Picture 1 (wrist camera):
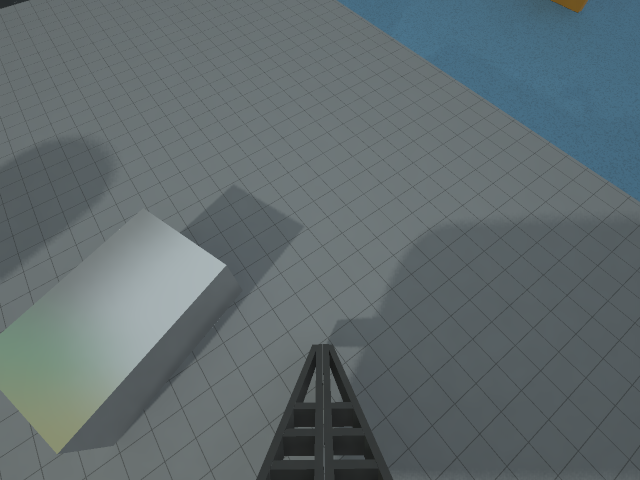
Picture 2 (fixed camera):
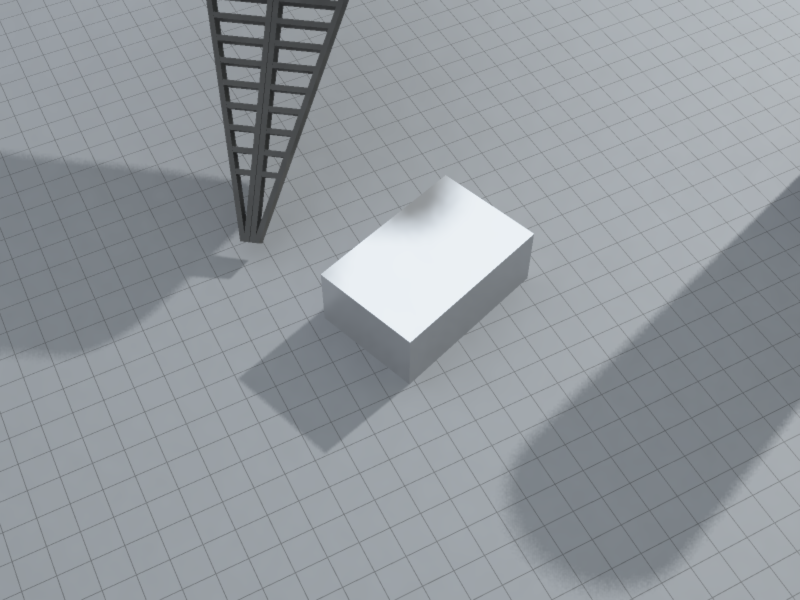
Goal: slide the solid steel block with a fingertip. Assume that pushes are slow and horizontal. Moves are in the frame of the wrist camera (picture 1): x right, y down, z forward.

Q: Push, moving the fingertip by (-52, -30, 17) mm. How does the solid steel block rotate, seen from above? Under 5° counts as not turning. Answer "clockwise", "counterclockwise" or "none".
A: counterclockwise

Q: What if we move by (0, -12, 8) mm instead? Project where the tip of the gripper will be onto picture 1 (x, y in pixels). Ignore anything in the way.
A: (322, 313)
